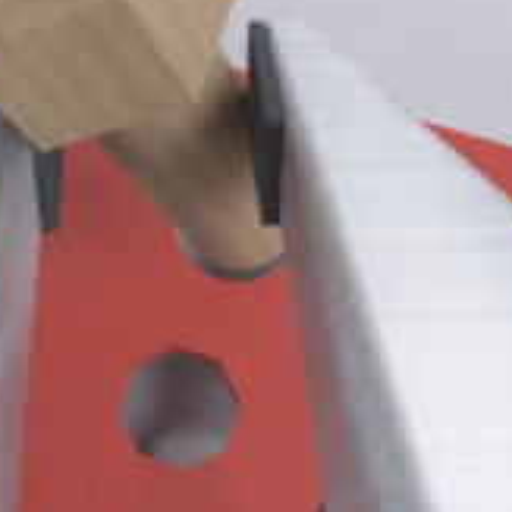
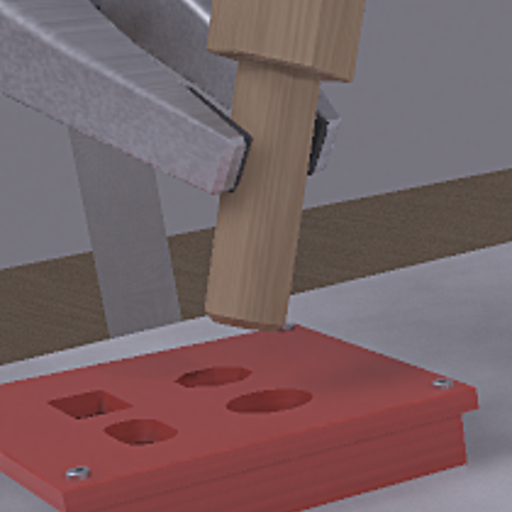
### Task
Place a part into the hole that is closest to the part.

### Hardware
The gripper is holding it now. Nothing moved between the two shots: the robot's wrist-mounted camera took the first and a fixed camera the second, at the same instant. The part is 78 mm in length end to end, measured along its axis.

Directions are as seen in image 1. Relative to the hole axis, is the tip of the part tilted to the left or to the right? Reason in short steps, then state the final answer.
Tip at (246, 215)
50 mm back along its center line: (124, 48)
If it were straight, that would be at (278, 69)
The difference has a component of 156.7 px to the left
At about 9.75 px/mm, that's 156.7 / 9.75 = 16.1 mm
Its tail end leans asin(16.1 / 50) = 19° that way, so its tip points to the right
Final answer: Right

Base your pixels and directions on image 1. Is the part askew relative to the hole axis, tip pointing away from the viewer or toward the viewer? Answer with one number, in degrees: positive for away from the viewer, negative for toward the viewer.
0

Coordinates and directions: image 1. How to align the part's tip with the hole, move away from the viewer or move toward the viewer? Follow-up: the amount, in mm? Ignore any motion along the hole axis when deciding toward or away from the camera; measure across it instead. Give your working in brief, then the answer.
Image 1: tip at (246, 215), hole at (236, 223)
Image 2: tip at (244, 326), hole at (269, 401)
Let g be the gap along the axis, d the offset away from image 1's camera, and s the offset to the right in image 1
s ≈ 1.2 mm
In image 1 it looks 1.5 mm out along the axis: 0.29 g + 0.96 d - 0.01 s = 1.5
In image 2 it looks 17.1 mm out along the axis: 0.96 g - 0.24 d - 0.13 s = 17.1
Solving: g = 17.1 mm, d = -3.6 mm
Final answer: 3.6 mm away

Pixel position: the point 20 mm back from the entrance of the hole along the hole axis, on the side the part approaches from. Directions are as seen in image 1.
(244, 183)

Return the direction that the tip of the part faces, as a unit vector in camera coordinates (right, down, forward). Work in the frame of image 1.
[0.38, 0.42, 0.83]

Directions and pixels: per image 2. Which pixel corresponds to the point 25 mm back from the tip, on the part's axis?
(259, 214)

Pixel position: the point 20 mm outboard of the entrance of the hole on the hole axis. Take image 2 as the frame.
(255, 314)

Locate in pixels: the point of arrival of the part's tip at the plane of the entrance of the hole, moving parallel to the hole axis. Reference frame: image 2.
(256, 399)

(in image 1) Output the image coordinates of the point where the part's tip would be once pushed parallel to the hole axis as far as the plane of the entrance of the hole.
(239, 247)

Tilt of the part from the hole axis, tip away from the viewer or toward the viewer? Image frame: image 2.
Toward

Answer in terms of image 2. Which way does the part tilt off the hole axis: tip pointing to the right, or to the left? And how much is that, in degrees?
17 deg left

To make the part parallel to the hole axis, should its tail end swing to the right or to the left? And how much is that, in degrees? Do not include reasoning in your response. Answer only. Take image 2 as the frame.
17 deg left
